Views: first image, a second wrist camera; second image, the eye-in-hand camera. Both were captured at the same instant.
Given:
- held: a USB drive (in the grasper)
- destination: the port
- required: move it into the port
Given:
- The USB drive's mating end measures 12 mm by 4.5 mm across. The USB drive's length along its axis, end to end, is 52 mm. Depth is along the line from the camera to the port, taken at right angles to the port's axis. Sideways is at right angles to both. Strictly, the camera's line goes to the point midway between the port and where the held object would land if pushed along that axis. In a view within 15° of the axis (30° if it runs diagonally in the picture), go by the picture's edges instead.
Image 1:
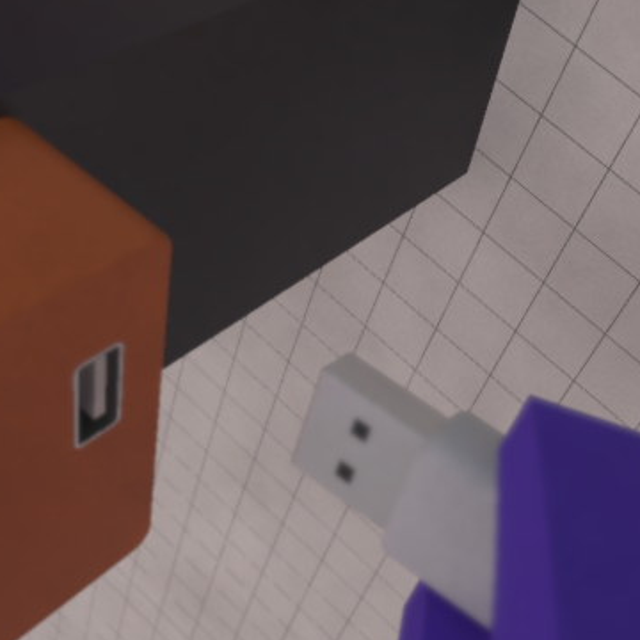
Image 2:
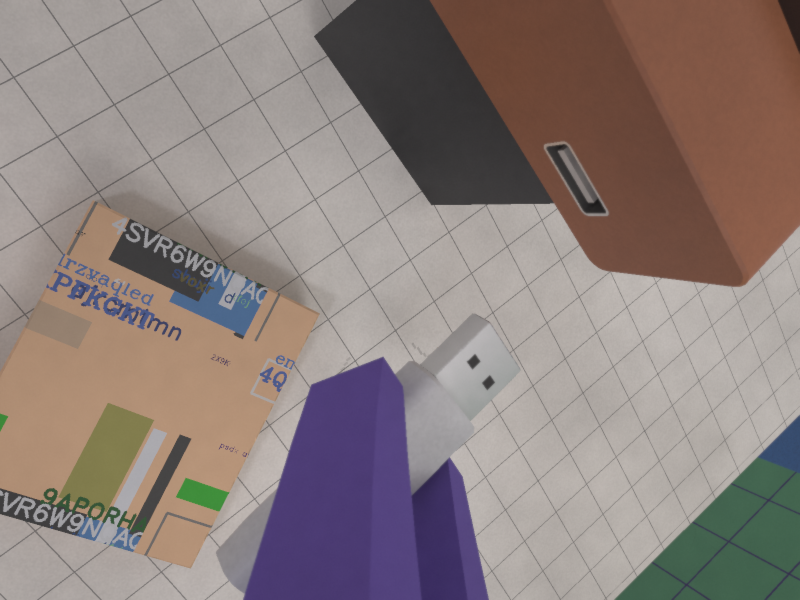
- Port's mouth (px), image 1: [98, 396]
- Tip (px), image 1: [319, 407]
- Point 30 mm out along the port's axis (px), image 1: [310, 577]
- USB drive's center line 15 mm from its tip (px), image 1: [447, 497]
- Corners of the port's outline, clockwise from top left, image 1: [77, 369], [119, 344], [117, 420], [77, 446]
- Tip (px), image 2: [497, 341]
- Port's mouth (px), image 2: [576, 180]
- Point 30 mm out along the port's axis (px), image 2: [434, 313]
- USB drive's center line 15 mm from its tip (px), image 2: [430, 408]
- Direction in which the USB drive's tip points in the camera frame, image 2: [0.72, -0.67, 0.16]
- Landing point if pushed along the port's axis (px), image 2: [591, 249]
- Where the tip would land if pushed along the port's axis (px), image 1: [151, 274]
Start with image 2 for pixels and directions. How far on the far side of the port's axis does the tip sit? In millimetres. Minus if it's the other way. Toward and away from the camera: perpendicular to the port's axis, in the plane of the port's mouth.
12
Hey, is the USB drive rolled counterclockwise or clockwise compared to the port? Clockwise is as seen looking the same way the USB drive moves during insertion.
Clockwise
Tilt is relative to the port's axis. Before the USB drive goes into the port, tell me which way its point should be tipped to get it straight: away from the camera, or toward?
Away
